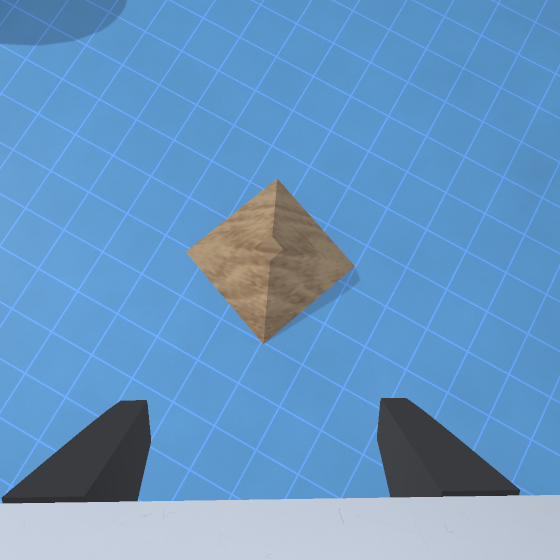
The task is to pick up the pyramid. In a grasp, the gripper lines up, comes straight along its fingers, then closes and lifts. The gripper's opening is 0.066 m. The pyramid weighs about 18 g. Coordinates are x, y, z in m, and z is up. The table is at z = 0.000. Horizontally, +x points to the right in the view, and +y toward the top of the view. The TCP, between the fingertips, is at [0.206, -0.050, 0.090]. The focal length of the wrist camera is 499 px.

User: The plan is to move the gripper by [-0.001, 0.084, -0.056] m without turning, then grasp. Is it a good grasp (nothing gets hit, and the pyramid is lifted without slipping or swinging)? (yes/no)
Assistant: no

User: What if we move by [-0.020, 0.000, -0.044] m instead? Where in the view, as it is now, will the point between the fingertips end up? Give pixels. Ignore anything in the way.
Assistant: [212, 405]

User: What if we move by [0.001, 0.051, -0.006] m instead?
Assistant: [269, 250]
